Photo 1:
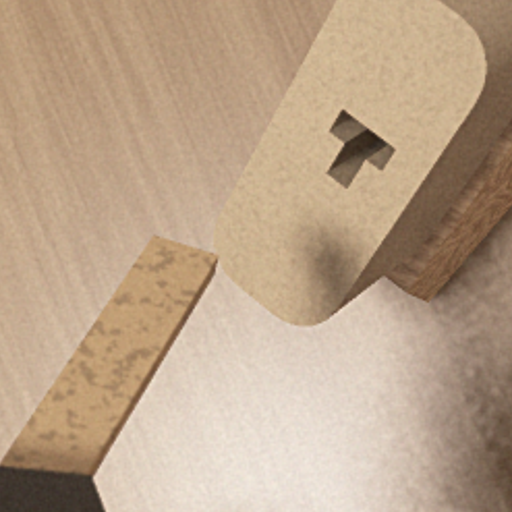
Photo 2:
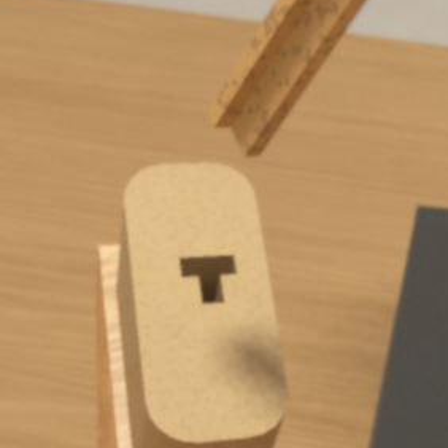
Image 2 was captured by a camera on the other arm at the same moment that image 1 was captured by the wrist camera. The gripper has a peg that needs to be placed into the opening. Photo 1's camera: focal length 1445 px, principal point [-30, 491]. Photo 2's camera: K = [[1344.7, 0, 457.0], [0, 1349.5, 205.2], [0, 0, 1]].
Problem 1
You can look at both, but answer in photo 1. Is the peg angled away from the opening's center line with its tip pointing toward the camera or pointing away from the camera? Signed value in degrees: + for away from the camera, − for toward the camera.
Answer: 7

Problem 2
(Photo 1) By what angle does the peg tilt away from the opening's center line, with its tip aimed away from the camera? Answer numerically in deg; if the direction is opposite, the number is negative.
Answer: 7

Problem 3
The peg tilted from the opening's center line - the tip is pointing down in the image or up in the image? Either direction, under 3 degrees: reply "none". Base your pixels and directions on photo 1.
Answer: Up

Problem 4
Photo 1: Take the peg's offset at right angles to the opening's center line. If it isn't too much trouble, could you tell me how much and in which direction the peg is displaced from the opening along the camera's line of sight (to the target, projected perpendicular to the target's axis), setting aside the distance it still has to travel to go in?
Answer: 0.9 mm away from the camera

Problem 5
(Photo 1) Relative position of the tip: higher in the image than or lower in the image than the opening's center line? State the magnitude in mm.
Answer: Lower, 0.4 mm

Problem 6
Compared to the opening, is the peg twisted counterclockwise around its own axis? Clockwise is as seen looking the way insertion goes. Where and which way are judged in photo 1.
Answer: Yes

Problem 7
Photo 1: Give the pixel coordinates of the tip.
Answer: [181, 271]

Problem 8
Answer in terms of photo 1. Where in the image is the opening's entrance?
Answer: [352, 155]

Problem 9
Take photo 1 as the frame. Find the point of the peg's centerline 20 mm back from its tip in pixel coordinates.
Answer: [124, 361]

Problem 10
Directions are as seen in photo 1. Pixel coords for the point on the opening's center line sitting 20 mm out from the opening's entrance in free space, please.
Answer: [279, 203]

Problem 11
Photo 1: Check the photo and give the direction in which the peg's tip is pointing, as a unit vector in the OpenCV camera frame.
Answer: [0.42, -0.62, 0.66]

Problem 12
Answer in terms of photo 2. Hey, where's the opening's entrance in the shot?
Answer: [209, 279]

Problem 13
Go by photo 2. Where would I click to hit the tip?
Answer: [240, 135]

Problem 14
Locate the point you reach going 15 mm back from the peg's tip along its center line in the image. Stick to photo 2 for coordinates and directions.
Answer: [281, 72]

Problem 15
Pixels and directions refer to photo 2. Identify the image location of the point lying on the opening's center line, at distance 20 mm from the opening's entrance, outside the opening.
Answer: [222, 215]

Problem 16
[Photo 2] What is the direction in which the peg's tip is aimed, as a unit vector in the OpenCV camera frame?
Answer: [-0.50, 0.56, 0.66]

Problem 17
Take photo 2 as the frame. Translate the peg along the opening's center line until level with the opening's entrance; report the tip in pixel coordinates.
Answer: [210, 284]

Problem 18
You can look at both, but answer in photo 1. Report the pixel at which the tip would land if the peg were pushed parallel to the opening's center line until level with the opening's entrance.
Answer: [349, 160]
